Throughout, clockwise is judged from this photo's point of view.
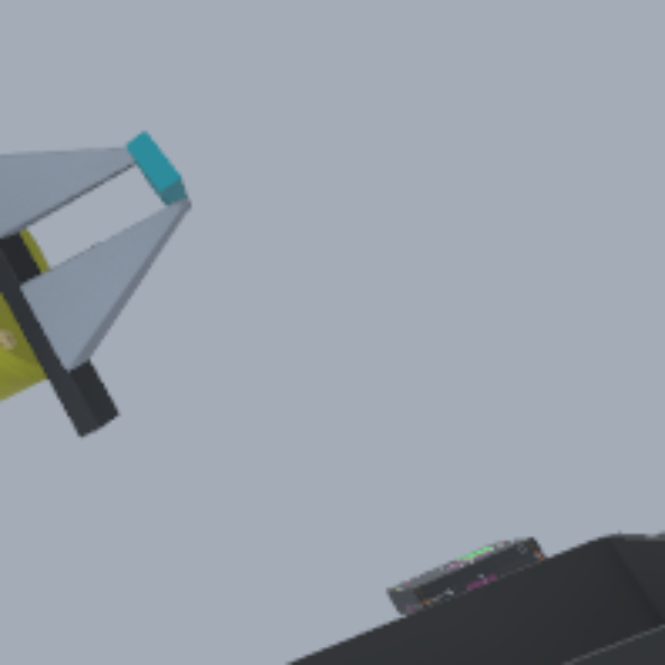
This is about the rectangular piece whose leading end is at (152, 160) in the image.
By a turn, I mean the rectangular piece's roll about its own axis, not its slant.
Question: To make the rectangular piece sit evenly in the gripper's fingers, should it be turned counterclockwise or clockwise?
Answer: Clockwise
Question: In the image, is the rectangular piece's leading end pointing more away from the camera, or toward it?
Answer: Toward
